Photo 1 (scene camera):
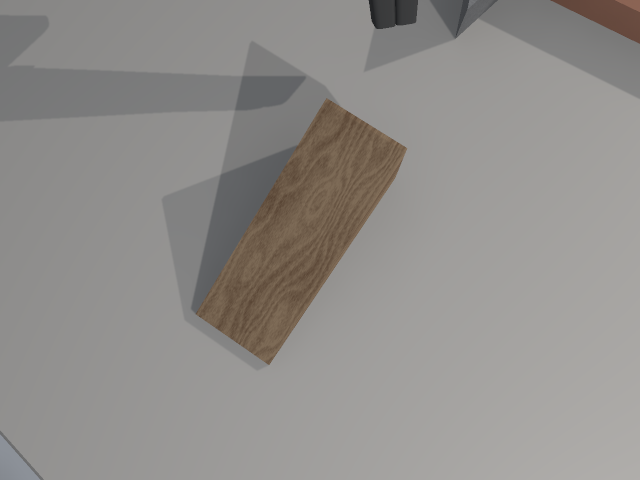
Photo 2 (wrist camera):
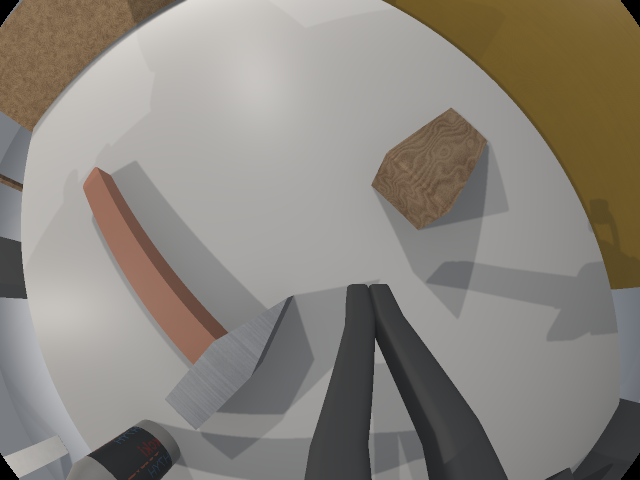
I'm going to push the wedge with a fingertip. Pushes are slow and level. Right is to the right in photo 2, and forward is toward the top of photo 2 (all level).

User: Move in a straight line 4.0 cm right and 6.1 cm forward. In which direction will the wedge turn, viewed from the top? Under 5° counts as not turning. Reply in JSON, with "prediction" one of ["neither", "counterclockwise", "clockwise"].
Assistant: {"prediction": "neither"}

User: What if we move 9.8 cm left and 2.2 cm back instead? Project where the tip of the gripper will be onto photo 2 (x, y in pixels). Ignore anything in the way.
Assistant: (179, 329)

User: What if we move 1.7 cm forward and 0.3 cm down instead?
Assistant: (365, 259)
